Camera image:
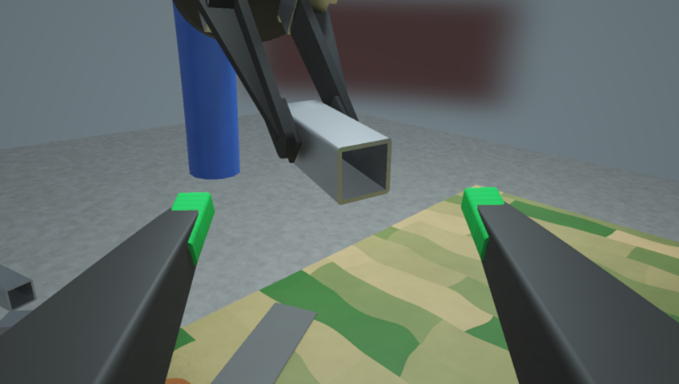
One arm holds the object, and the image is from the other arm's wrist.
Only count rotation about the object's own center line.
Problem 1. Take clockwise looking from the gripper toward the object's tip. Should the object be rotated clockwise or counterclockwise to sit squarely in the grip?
counterclockwise
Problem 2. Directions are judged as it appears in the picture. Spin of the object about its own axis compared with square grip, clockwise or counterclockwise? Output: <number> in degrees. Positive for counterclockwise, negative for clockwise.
+5.0
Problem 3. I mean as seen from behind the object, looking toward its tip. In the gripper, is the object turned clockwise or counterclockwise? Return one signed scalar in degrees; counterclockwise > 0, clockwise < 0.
-5.0
